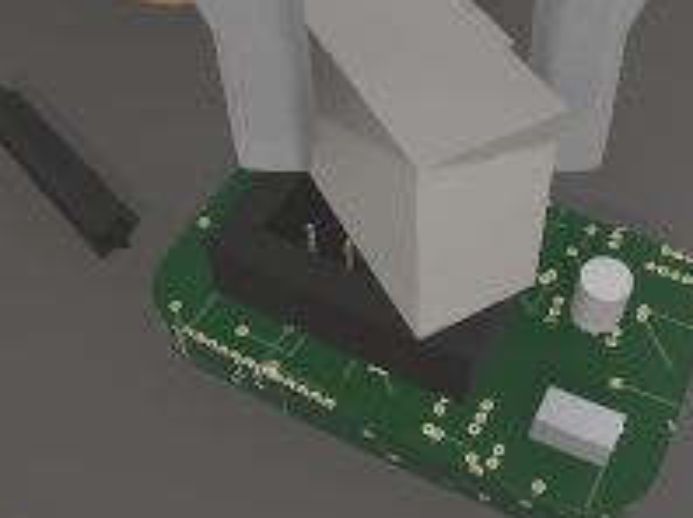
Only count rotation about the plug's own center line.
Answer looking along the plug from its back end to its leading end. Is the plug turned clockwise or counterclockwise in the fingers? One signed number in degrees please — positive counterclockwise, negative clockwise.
+29
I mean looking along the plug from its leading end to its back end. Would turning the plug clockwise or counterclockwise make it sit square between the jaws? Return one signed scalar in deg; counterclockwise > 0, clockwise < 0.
+29
